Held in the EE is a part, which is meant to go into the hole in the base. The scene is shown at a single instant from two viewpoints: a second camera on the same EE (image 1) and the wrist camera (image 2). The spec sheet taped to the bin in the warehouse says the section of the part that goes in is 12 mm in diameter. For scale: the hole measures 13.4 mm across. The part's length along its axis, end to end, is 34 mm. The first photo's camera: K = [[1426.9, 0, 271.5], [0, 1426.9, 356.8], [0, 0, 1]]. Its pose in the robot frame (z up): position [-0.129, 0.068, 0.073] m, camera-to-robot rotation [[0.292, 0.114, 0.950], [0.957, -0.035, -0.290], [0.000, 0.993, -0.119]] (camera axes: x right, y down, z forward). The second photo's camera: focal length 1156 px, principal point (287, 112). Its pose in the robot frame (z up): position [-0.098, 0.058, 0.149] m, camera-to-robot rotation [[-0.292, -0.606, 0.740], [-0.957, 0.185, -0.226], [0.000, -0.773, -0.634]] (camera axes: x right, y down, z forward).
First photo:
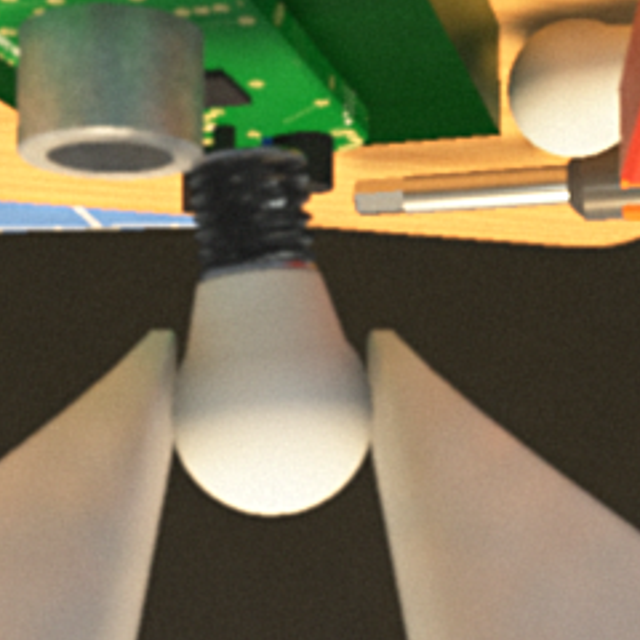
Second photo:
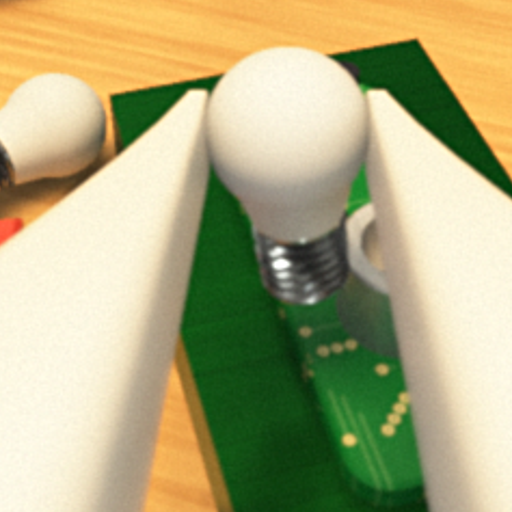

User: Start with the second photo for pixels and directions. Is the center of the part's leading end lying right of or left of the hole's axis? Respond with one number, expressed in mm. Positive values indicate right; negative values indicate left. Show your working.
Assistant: Leading end at (306, 272), hole at (408, 242)
Gap along the axis ≈ 2.4 mm
Pushed straight in, it lands at (305, 285)
Its miss has a component of 100.4 px left
Scale that way ≈ 7.43 px/mm
Offset = 100.4 / 7.43 = 13.5 mm
Final answer: -13.5
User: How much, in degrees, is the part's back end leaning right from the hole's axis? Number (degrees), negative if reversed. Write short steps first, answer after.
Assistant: Leading end at (306, 272)
30 mm back along its center line: (282, 94)
If it were straight, that would be at (308, 93)
The difference has a component of 26.0 px left
At about 8.71 px/mm, that's 26.0 / 8.71 = 3.0 mm
Its back end leans asin(3.0 / 30) = 6° that way, so its leading end points right
Final answer: -6
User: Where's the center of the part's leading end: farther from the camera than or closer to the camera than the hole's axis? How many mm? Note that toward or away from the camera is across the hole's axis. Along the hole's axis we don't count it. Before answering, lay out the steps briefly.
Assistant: The second photo: leading end at (306, 272), hole at (408, 242)
The first photo: leading end at (246, 161), hole at (110, 158)
Let g be the gap along the axis, d the offset away from the second photo's camera, and s the offset to the right in the second photo
s ≈ -13.5 mm
In the second photo it looks -5.3 mm out along the axis: 0.7 g + 0.71 d + 0.04 s = -5.3
In the first photo it looks 0.0 mm out along the axis: 0.97 g + 0.25 d + 0.01 s = 0.0
Solving: g = 2.5 mm, d = -9.2 mm
Final answer: 9.2 mm closer
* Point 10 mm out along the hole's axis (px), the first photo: (109, 253)
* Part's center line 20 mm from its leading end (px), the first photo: (267, 363)
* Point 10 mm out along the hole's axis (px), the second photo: (413, 189)
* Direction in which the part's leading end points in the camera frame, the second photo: [0.10, 0.77, 0.63]
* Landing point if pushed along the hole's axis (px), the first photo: (246, 137)
